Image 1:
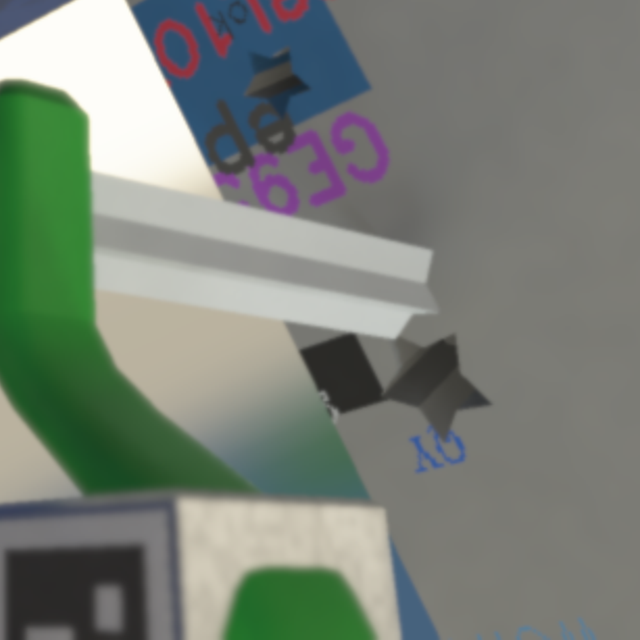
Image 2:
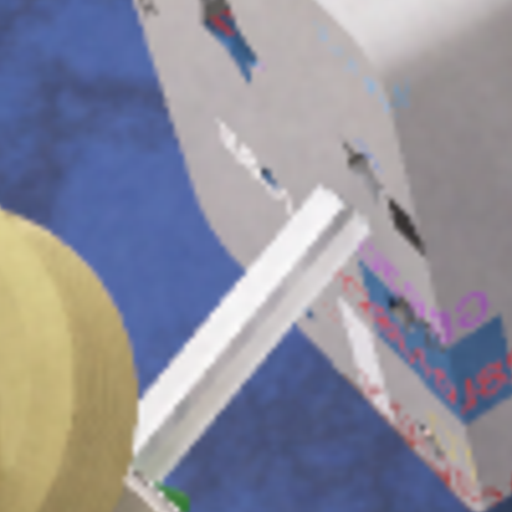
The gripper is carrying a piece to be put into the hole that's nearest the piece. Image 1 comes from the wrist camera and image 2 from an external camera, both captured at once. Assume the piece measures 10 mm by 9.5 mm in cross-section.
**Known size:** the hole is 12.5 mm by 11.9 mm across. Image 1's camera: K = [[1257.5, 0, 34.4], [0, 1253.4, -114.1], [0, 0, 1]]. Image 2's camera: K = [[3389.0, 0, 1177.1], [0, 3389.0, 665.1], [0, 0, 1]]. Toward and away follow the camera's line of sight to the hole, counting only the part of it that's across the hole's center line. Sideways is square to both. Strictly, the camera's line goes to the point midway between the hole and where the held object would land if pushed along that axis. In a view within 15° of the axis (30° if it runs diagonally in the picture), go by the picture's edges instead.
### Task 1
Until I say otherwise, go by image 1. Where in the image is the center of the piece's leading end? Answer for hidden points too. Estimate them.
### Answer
[405, 287]
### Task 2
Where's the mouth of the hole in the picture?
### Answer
[431, 381]
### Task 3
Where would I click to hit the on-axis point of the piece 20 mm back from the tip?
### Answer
[277, 261]
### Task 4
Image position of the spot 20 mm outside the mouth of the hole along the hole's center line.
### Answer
[350, 465]
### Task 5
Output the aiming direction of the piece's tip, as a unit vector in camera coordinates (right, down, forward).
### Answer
[0.78, 0.30, 0.55]
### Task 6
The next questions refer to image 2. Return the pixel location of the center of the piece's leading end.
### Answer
[349, 206]
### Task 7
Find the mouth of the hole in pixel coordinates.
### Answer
[364, 172]
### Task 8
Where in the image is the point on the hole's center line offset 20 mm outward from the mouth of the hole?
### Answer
[250, 240]
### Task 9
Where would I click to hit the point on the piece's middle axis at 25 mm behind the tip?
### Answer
[243, 332]
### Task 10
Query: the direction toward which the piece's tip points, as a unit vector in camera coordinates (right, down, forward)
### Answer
[0.65, -0.76, -0.04]
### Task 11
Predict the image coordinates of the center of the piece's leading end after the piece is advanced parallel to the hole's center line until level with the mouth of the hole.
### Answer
[360, 199]
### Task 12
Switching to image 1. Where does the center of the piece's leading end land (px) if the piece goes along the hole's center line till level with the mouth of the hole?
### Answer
[413, 281]
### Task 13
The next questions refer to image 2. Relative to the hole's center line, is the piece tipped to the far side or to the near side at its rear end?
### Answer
far side
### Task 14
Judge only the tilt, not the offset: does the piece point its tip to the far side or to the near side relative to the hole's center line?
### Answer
near side
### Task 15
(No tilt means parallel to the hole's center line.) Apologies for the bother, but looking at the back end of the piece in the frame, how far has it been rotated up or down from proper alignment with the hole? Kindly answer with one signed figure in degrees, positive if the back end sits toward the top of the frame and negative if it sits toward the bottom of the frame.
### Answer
-18°
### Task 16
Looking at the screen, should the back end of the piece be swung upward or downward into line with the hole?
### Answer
upward
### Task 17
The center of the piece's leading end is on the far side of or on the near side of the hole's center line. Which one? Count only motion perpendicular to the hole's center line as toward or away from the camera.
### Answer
far side
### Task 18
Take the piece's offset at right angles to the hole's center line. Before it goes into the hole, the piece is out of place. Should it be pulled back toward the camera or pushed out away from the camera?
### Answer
Pulled back
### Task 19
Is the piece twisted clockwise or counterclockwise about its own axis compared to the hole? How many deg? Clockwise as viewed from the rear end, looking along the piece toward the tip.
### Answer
clockwise, 9°
